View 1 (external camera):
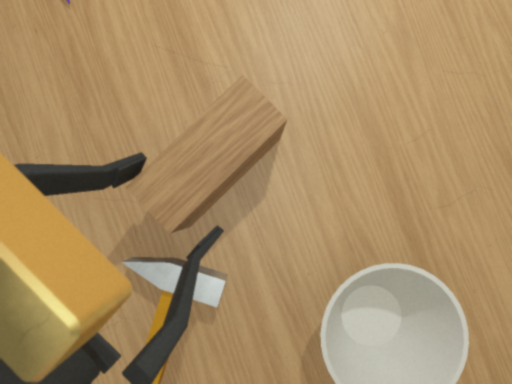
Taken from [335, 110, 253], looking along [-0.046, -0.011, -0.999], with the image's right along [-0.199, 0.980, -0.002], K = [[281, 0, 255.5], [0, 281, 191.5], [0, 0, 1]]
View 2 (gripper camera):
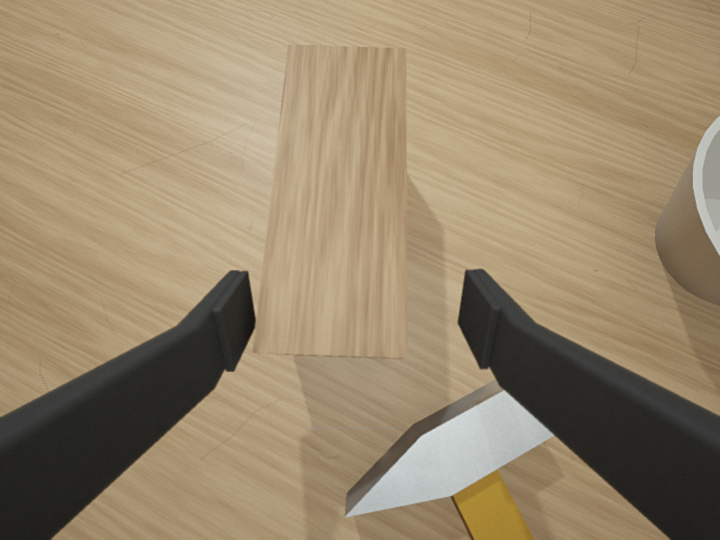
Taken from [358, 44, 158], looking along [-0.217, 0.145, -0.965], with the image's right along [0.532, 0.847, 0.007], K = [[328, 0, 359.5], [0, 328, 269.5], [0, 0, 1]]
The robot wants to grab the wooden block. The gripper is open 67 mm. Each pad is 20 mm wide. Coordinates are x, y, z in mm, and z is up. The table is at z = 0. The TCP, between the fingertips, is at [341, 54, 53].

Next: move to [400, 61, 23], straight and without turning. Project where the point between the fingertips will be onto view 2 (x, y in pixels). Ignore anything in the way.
[455, 432]

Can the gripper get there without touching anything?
No.

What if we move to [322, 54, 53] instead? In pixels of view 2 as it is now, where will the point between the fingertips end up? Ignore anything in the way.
[327, 250]

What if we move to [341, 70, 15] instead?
[386, 294]

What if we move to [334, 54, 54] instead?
[345, 279]

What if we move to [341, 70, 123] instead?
[461, 132]

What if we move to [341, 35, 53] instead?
[303, 330]

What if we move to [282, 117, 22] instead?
[401, 136]

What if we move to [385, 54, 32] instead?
[421, 409]

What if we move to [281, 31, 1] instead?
[253, 240]
